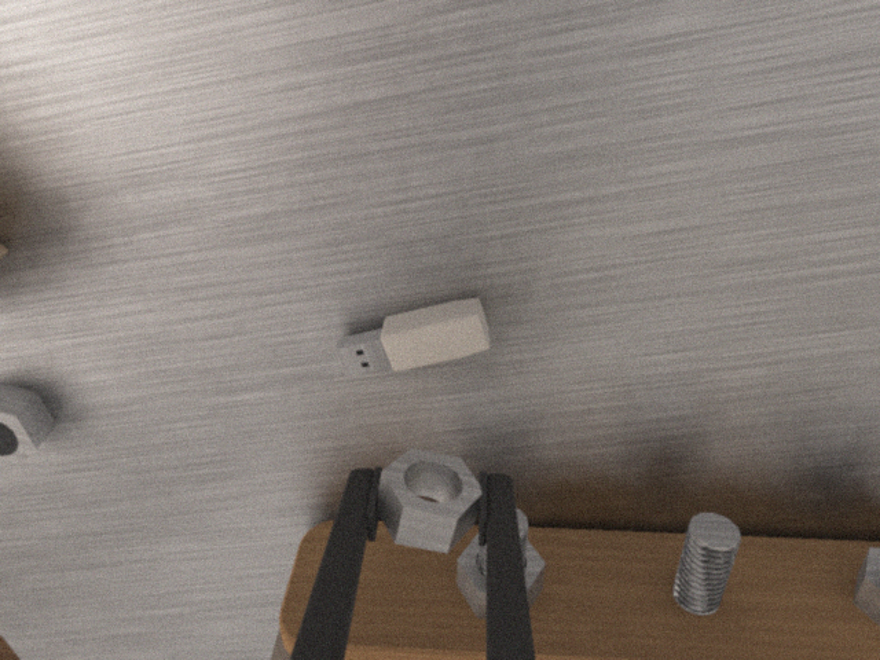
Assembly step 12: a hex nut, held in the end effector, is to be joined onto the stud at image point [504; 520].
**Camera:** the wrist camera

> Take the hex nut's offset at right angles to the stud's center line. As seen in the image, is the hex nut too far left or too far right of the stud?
Too far left
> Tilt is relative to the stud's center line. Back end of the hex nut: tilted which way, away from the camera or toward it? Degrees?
Away from the camera, 3°
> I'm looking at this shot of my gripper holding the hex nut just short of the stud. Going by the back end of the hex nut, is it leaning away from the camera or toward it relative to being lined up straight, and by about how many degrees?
Away from the camera, 3°
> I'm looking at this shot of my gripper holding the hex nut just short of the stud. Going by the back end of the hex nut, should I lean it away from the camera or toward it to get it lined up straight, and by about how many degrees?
Toward the camera, 3°
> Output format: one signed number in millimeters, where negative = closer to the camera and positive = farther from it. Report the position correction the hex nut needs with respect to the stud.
12.1
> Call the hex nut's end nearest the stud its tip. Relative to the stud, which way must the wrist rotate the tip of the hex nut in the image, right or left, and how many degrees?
Right, 12 degrees
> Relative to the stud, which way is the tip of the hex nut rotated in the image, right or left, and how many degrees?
Left, 12 degrees
